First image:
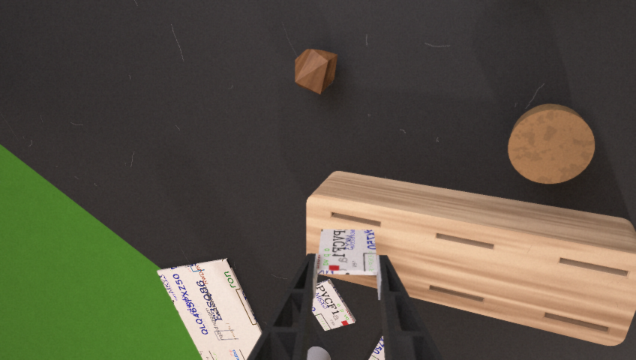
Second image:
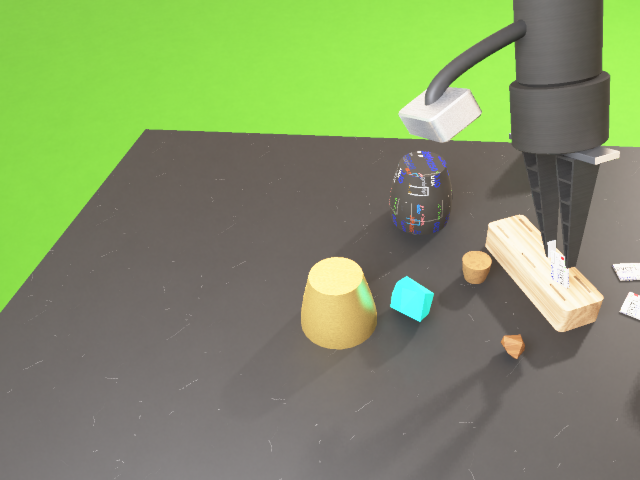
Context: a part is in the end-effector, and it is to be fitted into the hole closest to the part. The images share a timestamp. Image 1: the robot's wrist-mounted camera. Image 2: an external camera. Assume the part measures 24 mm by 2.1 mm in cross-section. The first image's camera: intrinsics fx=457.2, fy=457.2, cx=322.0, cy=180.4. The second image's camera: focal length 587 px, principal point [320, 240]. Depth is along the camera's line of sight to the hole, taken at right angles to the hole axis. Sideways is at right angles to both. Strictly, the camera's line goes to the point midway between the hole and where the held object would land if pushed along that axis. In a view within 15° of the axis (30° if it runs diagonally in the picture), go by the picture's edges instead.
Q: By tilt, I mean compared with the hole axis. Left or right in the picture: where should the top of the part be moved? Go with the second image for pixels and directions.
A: Right
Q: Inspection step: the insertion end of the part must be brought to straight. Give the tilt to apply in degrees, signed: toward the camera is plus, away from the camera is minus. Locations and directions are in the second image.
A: -13°
